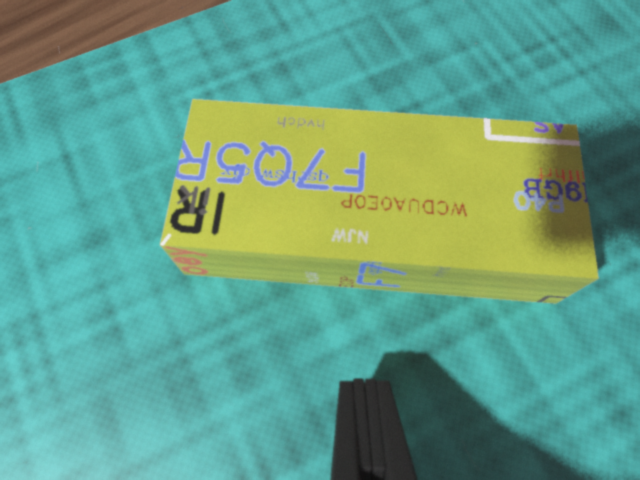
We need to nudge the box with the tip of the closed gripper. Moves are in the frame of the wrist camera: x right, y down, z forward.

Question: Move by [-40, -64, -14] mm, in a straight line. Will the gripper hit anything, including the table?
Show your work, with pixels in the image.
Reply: Path of the gripper's tip: [363, 394] to [177, 108]
Height above the table: 14 mm to 52 mm
Nothing is in the way.
Answer: No.

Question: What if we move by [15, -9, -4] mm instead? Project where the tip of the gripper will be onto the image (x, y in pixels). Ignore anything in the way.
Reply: [430, 359]

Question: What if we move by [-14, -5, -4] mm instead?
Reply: [303, 378]

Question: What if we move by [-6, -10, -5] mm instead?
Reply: [338, 356]
